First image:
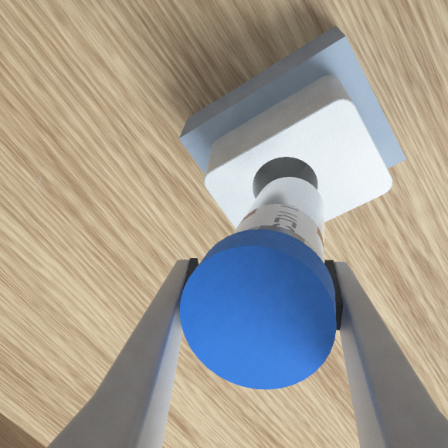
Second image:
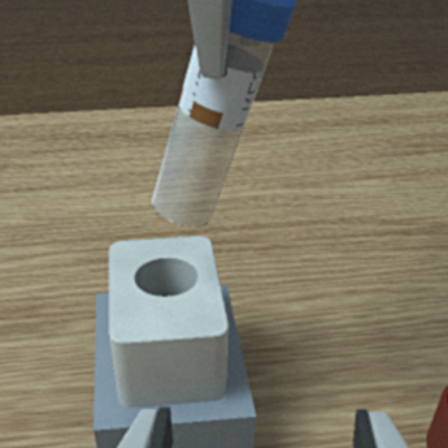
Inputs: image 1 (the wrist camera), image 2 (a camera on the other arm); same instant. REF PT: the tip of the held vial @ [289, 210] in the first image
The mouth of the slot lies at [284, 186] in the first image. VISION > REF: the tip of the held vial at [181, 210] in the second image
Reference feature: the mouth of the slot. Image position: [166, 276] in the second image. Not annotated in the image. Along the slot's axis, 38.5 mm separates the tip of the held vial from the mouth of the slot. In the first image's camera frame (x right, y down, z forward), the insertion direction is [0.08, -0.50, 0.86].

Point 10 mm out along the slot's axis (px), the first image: [285, 196]
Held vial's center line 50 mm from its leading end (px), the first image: [275, 253]
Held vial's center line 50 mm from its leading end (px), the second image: [216, 99]
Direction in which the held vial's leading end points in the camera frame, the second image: [-0.29, 0.71, 0.64]
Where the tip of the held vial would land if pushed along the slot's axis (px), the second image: [183, 281]
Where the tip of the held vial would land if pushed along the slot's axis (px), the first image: [285, 169]

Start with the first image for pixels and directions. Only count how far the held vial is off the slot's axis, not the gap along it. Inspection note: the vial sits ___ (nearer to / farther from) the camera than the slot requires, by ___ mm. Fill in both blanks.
Nearer to, 9.2 mm

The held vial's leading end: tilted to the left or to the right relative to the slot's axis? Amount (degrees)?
Right, 6°

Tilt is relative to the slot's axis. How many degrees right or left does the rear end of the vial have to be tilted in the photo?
6° right.

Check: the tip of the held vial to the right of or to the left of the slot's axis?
Right

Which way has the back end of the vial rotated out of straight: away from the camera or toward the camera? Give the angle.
Toward the camera, 16°
